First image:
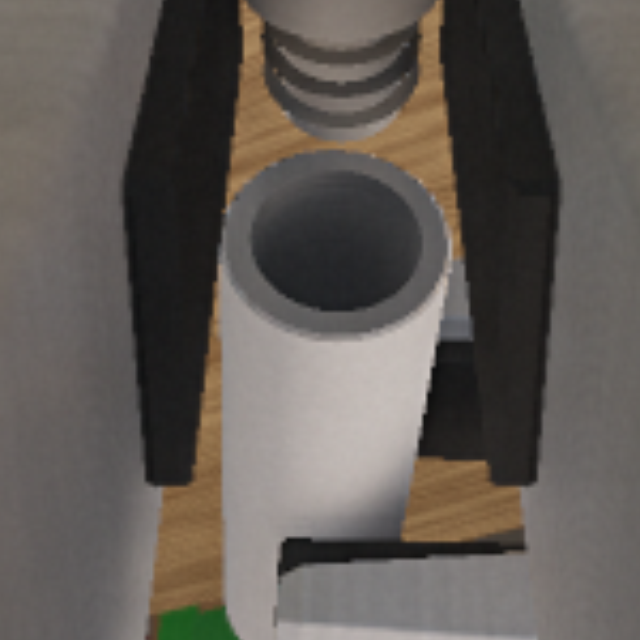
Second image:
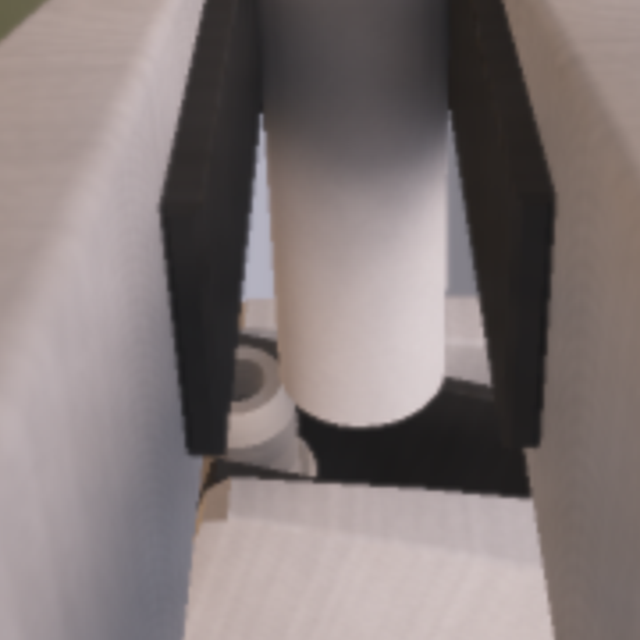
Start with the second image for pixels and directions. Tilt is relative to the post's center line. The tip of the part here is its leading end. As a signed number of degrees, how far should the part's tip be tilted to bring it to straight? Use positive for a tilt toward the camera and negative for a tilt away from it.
-3°
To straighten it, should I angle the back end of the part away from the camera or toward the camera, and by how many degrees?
Toward the camera, 3 degrees
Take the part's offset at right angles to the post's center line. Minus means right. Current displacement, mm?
-11.4 mm
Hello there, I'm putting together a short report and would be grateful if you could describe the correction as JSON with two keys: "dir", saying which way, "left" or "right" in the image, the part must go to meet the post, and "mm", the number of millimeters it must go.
{"dir": "left", "mm": 11.4}
